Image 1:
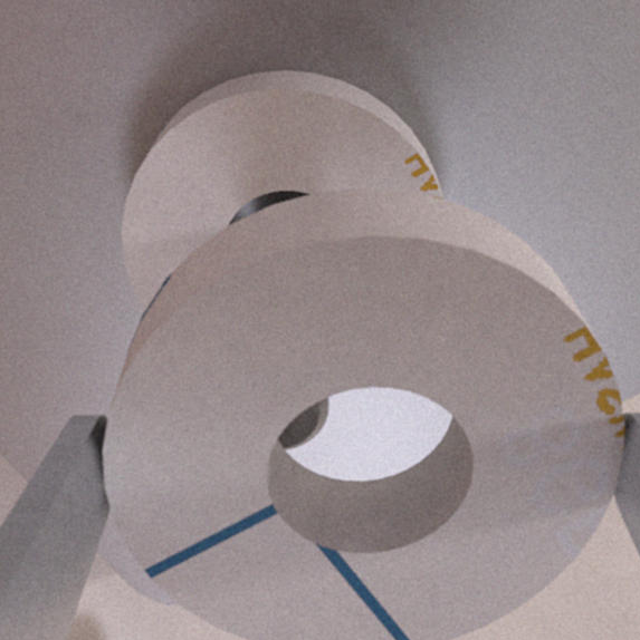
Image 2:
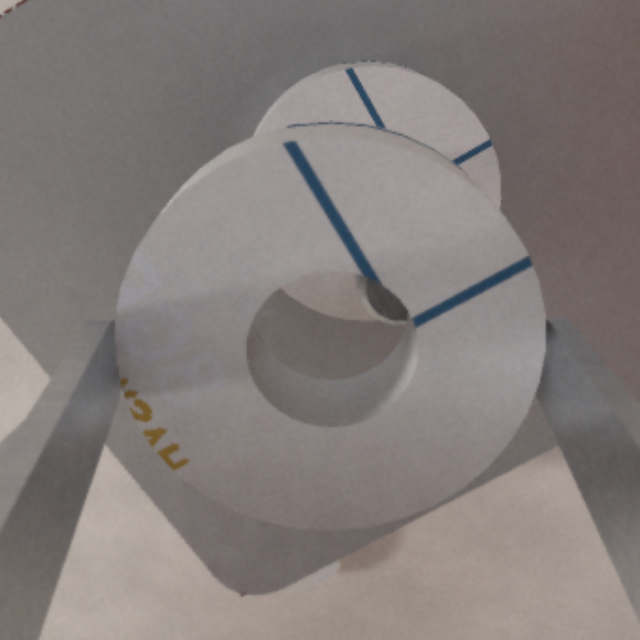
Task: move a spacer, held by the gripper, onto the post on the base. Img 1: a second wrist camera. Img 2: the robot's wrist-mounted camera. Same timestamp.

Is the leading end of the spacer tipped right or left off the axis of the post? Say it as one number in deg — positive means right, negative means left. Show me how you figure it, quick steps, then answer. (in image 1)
Leading end at (362, 407)
10 mm back along its center line: (369, 462)
If it were straight, that would be at (366, 462)
The difference has a component of 3.6 px right
At about 9.95 px/mm, that's 3.6 / 9.95 = 0.4 mm
Its rear end leans asin(0.4 / 10) = 2° that way, so its leading end points left
Final answer: -2
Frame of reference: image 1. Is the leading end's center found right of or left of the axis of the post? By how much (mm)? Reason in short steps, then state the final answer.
Leading end at (362, 407), post at (274, 412)
Gap along the axis ≈ 2.7 mm
Pushed straight on, it lands at (361, 393)
Its miss has a component of 87.1 px right
Scale that way ≈ 8.89 px/mm
Offset = 87.1 / 8.89 = 9.8 mm
Final answer: right, 9.8 mm
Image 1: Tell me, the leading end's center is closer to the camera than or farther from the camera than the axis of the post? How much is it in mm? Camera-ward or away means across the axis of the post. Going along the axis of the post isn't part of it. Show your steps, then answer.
Image 1: leading end at (362, 407), post at (274, 412)
Image 2: leading end at (332, 311), post at (403, 287)
Let g be the gap along the axis, d the offset away from image 1's camera, and s the offset to the right in image 1
s ≈ 9.8 mm
In image 1 it looks -1.3 mm out along the axis: 0.56 g + 0.83 d - 0.07 s = -1.3
In image 2 it looks -0.1 mm out along the axis: 0.4 g - 0.85 d - 0.34 s = -0.1
Solving: g = 2.7 mm, d = -2.5 mm
Final answer: closer, 2.5 mm
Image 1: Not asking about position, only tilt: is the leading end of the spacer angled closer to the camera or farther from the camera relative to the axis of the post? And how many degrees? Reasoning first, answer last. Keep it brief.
If it were straight, the spacer would be seen about 34° from end-on
It's seen about 34° from end-on
Its rear end leans 34 - 34 = 0°
Final answer: 0 degrees
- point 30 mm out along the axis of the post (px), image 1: (256, 611)
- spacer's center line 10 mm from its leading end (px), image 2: (332, 344)
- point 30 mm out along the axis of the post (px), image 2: (443, 400)
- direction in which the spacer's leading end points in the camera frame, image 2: [-0.04, -0.31, 0.95]
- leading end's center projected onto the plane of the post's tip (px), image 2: (331, 303)
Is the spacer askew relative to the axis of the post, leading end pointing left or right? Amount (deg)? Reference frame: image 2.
right, 2 degrees
